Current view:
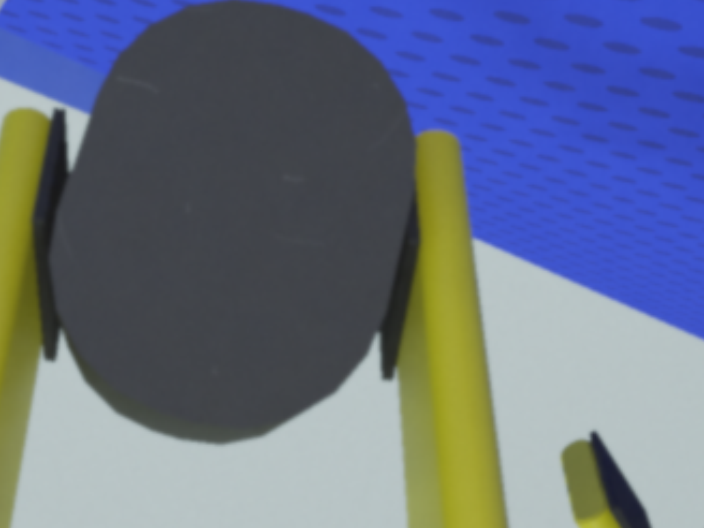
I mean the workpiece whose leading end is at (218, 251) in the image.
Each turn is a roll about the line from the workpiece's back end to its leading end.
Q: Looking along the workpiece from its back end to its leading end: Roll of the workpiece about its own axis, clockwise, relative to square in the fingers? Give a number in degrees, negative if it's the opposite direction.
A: 13
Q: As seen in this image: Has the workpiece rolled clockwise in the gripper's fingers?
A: yes
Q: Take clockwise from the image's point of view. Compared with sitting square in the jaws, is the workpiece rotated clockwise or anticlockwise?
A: clockwise
